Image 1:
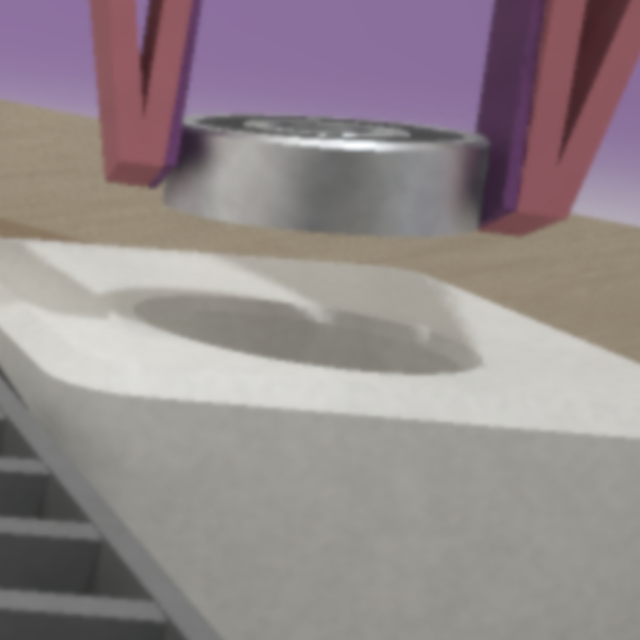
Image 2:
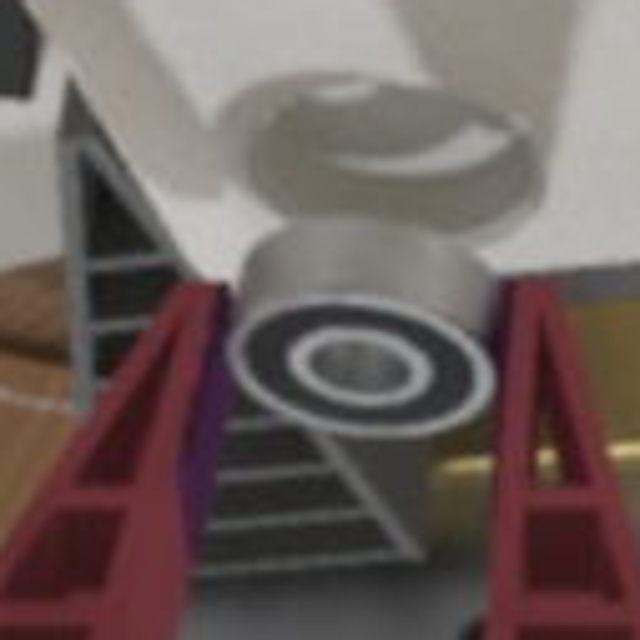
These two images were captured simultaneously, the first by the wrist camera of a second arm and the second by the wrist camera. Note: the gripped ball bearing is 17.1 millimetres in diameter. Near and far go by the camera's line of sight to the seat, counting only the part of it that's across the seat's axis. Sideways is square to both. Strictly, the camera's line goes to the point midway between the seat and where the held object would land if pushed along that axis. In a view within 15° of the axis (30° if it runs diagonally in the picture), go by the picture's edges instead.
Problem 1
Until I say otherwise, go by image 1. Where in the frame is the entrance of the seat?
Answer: (300, 331)
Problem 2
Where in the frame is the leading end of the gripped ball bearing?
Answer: (313, 212)
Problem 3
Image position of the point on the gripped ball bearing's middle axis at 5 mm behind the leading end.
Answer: (323, 132)
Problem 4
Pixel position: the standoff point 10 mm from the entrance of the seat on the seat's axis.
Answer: (327, 177)
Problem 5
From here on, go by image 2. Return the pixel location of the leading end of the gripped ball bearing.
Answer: (373, 293)
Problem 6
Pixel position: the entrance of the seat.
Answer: (397, 173)
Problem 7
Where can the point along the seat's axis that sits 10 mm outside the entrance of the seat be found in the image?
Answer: (379, 308)
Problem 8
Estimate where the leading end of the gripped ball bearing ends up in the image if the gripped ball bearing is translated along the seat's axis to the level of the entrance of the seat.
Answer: (387, 188)
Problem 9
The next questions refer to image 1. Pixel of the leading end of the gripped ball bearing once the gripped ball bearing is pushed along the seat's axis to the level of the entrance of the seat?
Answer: (291, 335)
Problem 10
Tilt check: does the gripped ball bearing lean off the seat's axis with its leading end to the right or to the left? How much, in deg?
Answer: right, 2°
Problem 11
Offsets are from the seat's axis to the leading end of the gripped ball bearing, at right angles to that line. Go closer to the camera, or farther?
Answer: Farther.
